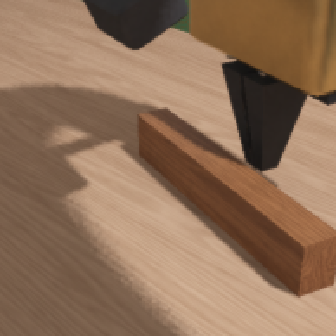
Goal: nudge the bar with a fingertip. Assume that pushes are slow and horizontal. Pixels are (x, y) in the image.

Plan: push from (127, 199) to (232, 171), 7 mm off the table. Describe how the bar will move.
It slides, and turns clockwise by about 30° (seen from above).
